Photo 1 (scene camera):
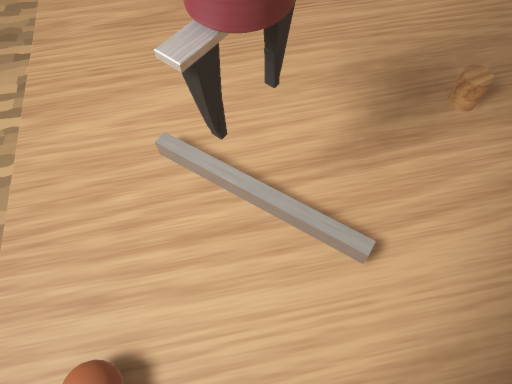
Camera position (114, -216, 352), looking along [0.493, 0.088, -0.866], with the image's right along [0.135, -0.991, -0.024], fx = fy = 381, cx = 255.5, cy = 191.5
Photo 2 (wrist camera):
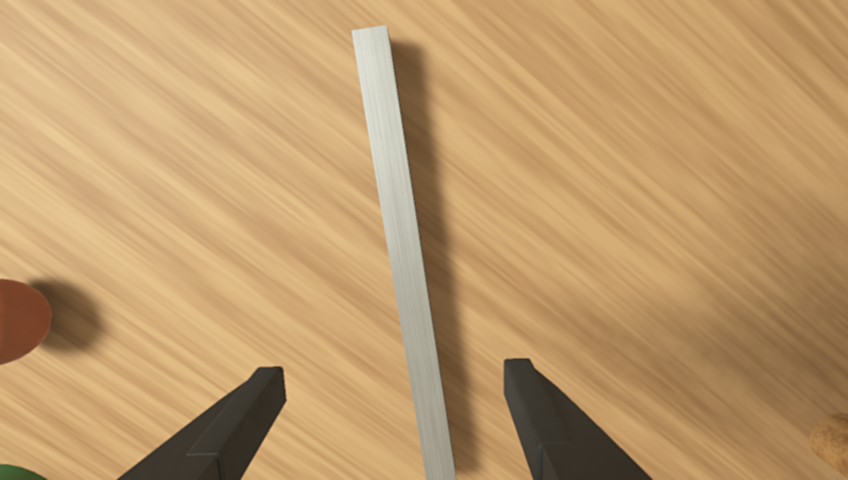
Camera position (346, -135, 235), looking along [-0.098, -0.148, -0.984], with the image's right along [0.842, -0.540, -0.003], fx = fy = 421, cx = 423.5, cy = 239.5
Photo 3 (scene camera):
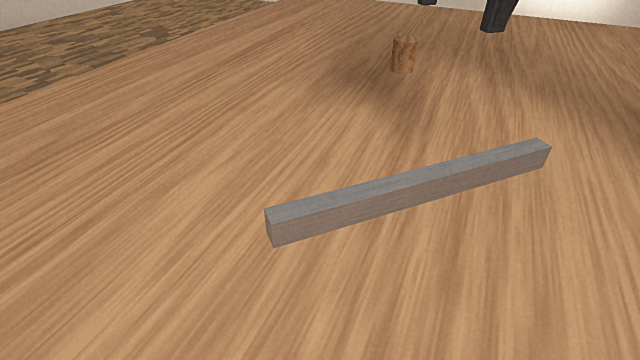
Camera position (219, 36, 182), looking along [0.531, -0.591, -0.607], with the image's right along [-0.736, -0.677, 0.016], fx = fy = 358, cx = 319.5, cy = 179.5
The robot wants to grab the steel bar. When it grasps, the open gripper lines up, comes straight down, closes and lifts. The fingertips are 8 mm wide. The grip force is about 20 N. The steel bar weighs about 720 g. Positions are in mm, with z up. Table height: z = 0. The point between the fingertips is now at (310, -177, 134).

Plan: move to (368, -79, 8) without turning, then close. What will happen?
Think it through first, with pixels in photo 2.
Open fingertips: (345, 48) and (456, 43)
Their height above the table: 8 mm
Way in: clear.
The fingers overlap it by 15 mm from their tips.
Width at the pads: 17 mm
Once gripped, the pads press on it head-on.
Weight: about 720 g
Center of mass: (410, 276), 120 mm horizontally from the middle of where it's gripped
That's more twist than the pads can resist.
Answer: It swings in the fingers, since they grip too far from its center of mass.

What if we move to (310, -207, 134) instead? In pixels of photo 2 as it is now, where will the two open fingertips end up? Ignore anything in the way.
(350, 469) and (559, 463)
